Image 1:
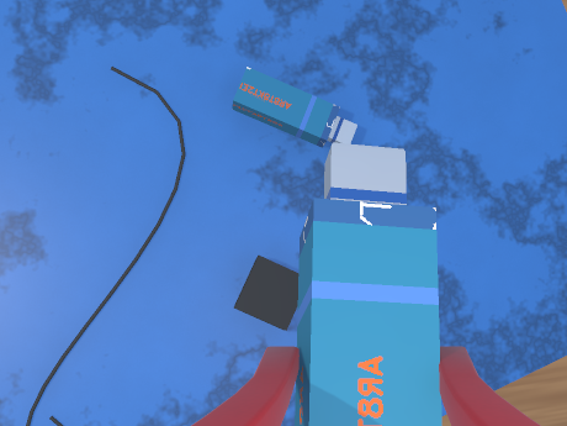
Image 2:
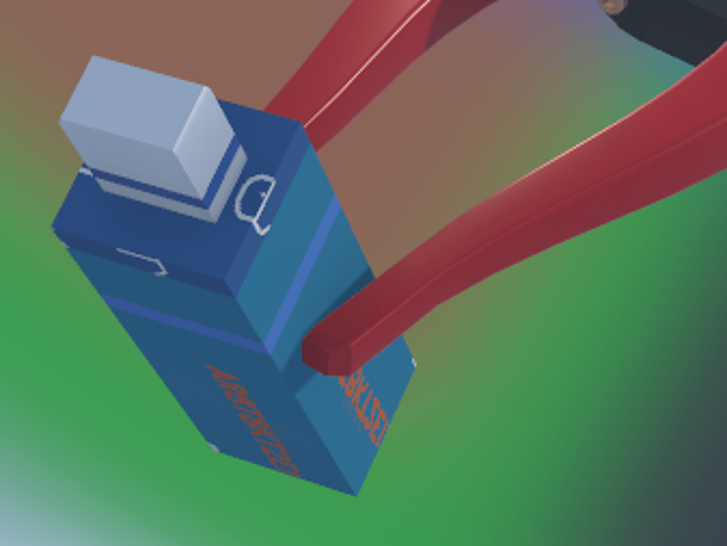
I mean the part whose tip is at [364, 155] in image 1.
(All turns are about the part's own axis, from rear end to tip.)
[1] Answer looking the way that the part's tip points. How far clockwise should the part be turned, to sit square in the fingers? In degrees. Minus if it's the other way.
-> -11

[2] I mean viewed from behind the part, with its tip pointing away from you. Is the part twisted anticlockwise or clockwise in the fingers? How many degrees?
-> Clockwise, 11°

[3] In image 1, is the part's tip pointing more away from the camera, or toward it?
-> Away

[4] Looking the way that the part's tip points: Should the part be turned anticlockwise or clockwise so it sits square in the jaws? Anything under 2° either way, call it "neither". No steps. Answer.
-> Anticlockwise
